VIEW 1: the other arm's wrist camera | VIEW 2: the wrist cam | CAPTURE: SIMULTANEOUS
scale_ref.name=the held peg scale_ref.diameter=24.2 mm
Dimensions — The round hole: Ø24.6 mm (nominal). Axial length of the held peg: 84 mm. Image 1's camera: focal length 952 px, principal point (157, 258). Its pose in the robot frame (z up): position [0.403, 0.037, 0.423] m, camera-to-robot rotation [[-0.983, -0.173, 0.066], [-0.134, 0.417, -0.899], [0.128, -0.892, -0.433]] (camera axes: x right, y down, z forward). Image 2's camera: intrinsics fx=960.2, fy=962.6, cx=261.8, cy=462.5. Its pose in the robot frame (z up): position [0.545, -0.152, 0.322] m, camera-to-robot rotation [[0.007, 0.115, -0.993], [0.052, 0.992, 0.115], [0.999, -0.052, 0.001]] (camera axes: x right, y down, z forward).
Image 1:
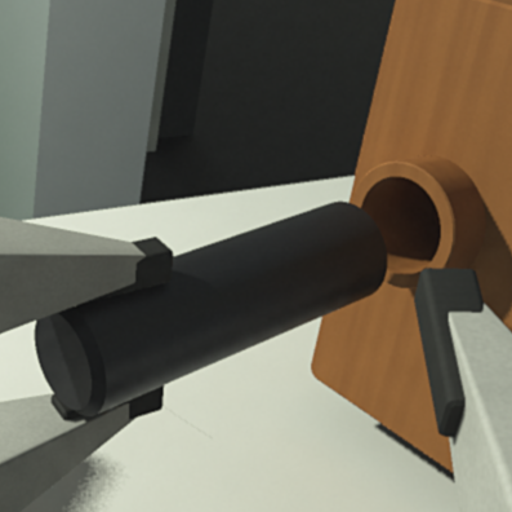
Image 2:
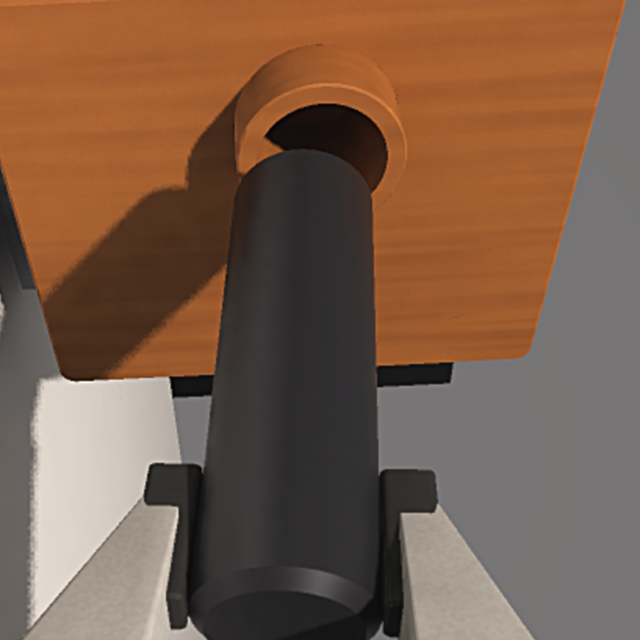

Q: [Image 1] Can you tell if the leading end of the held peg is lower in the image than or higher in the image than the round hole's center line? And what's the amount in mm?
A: lower, 2 mm

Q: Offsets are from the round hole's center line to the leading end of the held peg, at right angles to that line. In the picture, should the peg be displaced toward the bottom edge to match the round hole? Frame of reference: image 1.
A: No

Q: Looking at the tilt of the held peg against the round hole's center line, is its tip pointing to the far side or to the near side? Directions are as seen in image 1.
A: near side

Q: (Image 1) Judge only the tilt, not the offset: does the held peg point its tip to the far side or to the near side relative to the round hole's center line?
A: near side

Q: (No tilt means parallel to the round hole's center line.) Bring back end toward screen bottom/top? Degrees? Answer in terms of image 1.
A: Toward screen top, 4°

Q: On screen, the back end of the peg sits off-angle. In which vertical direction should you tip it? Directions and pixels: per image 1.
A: Up

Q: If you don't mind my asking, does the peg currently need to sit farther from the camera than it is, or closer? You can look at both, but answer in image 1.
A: closer

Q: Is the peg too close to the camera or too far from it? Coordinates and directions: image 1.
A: Too far
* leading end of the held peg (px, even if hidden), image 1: (353, 248)
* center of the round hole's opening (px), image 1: (398, 225)
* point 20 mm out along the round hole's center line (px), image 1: (345, 239)
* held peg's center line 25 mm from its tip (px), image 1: (279, 276)
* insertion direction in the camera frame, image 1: [0.78, -0.18, 0.60]
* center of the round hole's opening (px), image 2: (321, 163)
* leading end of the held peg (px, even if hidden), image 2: (303, 202)
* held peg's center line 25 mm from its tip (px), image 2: (298, 300)
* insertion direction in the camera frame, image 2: [-0.04, -0.79, 0.61]
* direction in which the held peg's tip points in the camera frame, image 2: [0.05, -0.79, 0.60]
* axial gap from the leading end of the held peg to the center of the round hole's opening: 14 mm
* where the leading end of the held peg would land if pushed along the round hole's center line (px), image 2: (298, 155)
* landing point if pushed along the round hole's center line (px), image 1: (388, 238)
